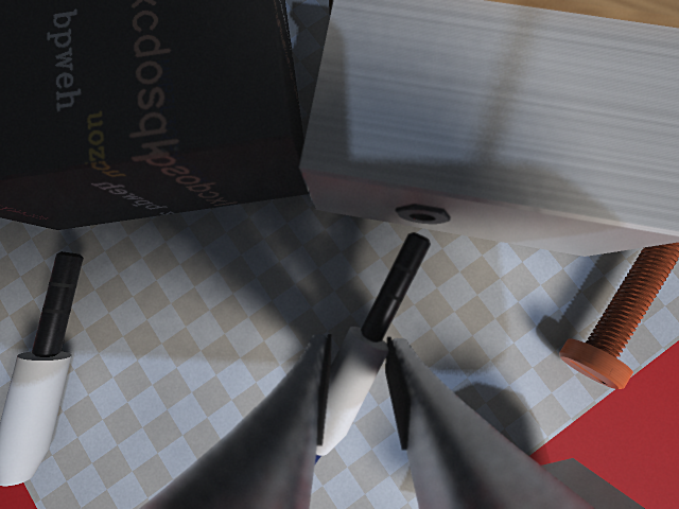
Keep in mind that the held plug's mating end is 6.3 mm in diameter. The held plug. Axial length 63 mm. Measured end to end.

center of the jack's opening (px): (422,217)
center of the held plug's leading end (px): (421,235)
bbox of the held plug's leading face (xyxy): [413, 232, 429, 239]
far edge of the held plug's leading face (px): (421,236)
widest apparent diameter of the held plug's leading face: 18 px
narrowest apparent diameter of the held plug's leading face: 1 px
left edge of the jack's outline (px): (409,215)
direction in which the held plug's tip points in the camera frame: [0.43, -0.90, -0.08]
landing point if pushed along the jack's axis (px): (423,220)
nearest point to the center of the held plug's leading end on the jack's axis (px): (419,233)
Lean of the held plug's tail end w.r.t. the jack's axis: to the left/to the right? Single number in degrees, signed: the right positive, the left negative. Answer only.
-17
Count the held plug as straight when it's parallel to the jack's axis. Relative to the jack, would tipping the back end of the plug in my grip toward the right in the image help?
Yes
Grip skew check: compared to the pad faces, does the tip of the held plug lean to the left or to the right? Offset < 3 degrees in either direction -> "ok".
right
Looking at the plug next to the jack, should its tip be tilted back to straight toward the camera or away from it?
Its tip should be tilted back away from the camera.
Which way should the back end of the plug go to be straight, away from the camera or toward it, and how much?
Toward the camera, 8 degrees.
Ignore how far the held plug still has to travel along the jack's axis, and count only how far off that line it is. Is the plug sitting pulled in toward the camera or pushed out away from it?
Pushed out away from the camera, 3 mm.
